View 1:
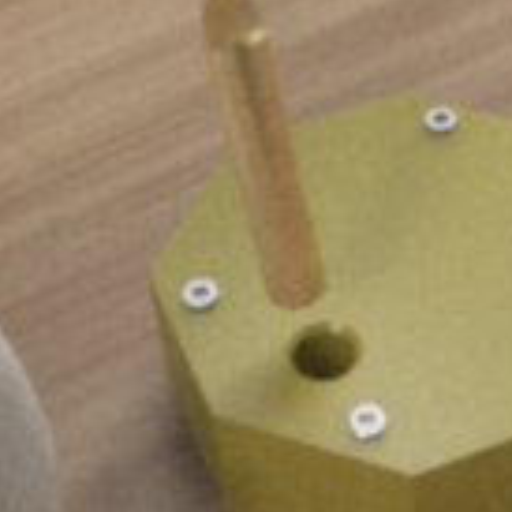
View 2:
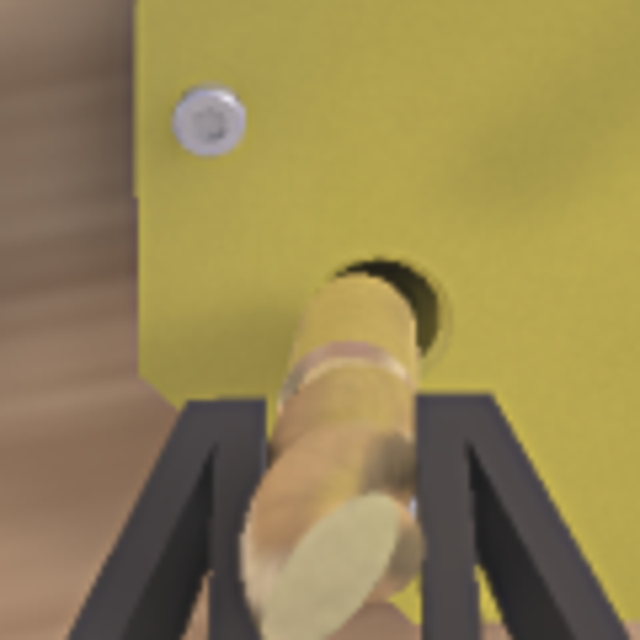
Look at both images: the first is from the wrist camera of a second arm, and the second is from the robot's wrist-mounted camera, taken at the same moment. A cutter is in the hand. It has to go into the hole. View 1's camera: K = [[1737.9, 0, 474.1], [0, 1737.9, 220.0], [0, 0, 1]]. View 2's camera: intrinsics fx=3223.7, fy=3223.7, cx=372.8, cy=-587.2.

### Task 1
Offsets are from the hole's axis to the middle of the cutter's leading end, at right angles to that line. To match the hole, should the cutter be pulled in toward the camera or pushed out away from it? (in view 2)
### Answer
Pushed out
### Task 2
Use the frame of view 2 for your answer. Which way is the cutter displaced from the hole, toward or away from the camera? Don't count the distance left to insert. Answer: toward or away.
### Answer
toward
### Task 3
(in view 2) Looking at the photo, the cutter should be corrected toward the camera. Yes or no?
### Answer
No
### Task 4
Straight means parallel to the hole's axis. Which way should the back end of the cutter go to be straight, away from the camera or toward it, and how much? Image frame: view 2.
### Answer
Away from the camera, 21 degrees.
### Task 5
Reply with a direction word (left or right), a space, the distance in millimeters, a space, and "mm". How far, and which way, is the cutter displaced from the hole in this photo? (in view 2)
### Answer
left 2 mm
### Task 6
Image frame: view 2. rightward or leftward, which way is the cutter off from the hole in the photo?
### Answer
leftward
